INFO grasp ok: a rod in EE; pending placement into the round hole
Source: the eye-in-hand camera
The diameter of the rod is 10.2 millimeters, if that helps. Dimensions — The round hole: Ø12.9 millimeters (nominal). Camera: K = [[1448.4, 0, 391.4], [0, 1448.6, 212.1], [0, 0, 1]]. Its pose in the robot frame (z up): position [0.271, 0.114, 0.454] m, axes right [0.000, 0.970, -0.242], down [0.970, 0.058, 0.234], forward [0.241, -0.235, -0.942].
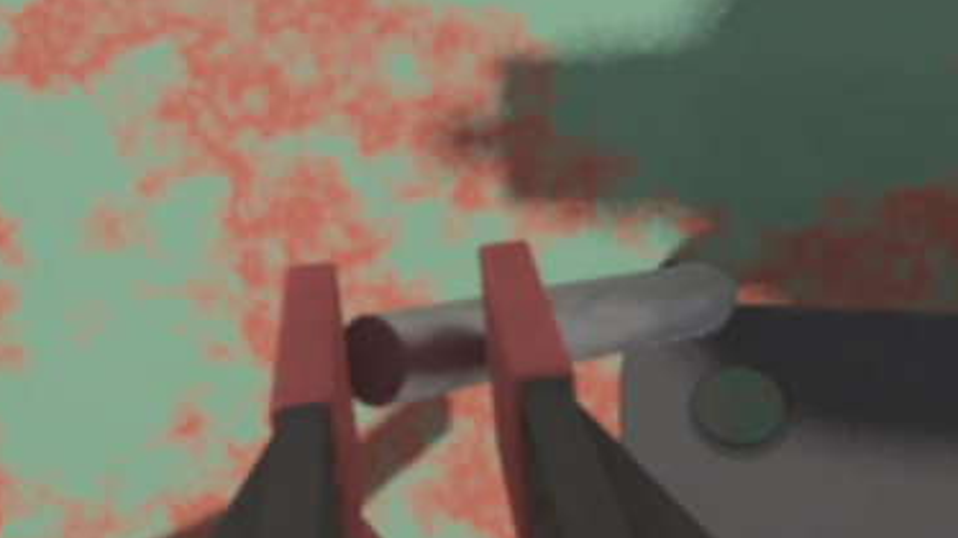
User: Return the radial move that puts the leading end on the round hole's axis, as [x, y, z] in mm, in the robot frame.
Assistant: [18.6, 3.7, 0.0]
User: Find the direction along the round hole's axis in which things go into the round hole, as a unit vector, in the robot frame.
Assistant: [0.00, 0.00, -1.00]
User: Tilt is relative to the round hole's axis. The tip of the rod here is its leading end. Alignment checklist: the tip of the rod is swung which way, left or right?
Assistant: right
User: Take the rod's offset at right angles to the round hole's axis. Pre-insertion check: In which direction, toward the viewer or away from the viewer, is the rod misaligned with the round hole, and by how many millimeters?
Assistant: Toward the viewer, 18.6 mm
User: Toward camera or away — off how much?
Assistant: 18.6 mm toward the camera.
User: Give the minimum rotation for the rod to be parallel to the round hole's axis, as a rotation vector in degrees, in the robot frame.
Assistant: [-28, 7, 0]
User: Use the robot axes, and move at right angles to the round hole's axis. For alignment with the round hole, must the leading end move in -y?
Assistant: No
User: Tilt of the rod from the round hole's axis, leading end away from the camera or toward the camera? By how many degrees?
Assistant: Away, 7.9 degrees
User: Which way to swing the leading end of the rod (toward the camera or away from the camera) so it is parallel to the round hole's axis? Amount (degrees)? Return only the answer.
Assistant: Toward, 7.9 degrees
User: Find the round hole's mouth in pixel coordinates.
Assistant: [739, 411]
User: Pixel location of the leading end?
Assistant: [720, 294]
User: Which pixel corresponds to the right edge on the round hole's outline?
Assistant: [784, 415]
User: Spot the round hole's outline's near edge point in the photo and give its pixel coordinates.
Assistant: [742, 370]
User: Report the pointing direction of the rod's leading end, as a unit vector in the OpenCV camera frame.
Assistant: [0.67, -0.05, 0.74]
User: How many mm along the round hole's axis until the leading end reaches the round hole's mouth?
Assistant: 2.3 mm
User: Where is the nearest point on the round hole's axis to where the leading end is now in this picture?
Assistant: [739, 417]
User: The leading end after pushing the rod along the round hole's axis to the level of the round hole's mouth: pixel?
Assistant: [721, 289]
